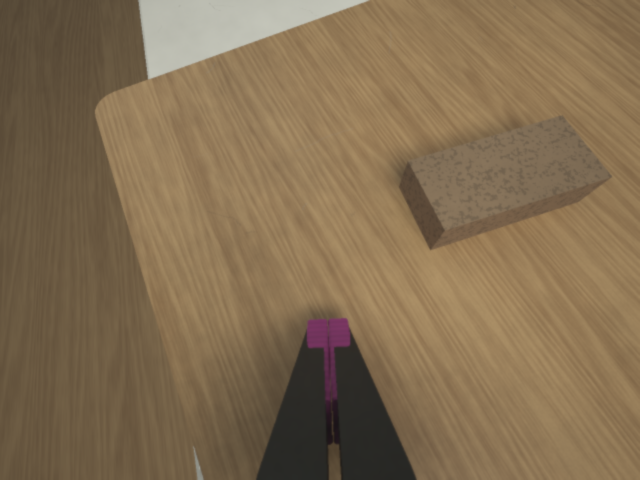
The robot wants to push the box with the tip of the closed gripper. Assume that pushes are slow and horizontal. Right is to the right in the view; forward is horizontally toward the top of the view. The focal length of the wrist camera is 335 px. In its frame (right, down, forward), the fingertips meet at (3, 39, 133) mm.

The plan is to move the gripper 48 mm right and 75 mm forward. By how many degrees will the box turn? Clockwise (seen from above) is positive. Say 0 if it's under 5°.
17

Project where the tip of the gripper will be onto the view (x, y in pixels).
(426, 177)
